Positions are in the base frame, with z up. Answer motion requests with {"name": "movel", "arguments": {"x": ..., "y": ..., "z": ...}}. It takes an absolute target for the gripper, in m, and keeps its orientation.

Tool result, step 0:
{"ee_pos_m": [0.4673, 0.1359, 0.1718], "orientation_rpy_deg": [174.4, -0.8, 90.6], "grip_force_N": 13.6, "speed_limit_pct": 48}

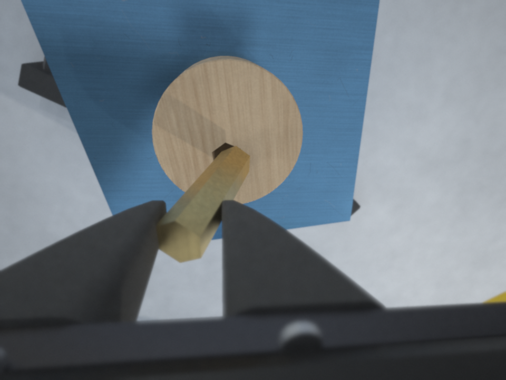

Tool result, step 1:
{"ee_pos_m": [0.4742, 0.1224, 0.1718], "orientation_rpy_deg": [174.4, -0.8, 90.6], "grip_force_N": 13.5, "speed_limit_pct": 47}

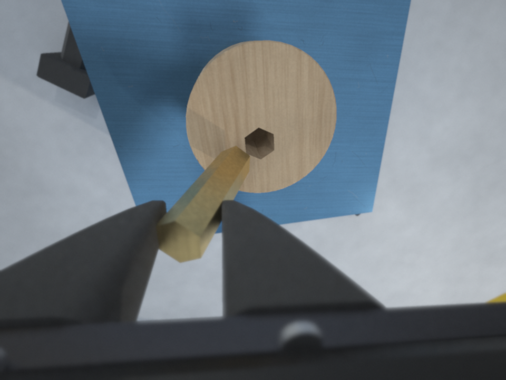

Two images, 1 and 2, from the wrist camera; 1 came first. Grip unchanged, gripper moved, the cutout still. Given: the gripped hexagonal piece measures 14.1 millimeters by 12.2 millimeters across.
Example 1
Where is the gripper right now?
[0.4742, 0.1224, 0.1718]

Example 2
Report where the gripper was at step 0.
[0.4673, 0.1359, 0.1718]
